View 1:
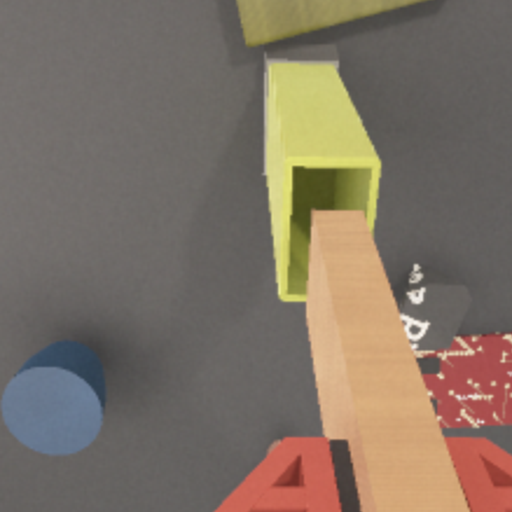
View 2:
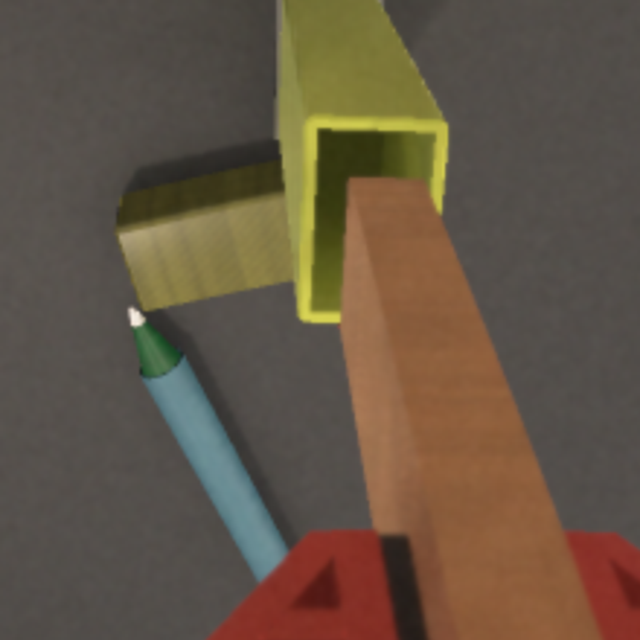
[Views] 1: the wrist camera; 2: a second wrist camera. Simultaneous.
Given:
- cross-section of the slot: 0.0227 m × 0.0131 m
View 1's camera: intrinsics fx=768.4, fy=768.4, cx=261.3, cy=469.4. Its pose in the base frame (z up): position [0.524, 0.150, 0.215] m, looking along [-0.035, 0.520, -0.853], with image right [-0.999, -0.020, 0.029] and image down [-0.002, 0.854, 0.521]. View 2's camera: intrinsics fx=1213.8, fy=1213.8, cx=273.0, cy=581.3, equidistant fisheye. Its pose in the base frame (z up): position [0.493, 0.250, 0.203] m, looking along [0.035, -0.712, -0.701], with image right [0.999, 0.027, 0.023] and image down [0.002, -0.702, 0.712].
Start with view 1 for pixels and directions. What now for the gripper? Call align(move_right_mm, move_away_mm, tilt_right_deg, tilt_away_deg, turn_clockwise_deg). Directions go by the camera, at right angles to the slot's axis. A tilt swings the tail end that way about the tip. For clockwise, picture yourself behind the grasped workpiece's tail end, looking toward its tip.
align(0.2, -0.7, 0, 0, 0)
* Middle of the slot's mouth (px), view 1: [327, 234]
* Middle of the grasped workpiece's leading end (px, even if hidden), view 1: [332, 261]
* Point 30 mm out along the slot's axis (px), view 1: [347, 315]
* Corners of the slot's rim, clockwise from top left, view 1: [292, 166], [372, 167], [358, 295], [286, 295]
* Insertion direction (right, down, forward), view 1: [-0.03, -0.62, 0.78]
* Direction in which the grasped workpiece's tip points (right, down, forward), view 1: [-0.02, -0.62, 0.78]
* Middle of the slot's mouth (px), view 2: [371, 224]
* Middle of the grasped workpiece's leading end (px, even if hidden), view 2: [380, 252]
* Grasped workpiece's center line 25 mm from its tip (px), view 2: [410, 363]
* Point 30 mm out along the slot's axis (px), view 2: [402, 345]
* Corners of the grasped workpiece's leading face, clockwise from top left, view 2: [354, 180], [417, 182], [405, 321], [345, 320]
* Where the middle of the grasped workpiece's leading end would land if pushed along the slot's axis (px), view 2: [371, 219]
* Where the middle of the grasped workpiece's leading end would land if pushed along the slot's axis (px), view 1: [327, 238]
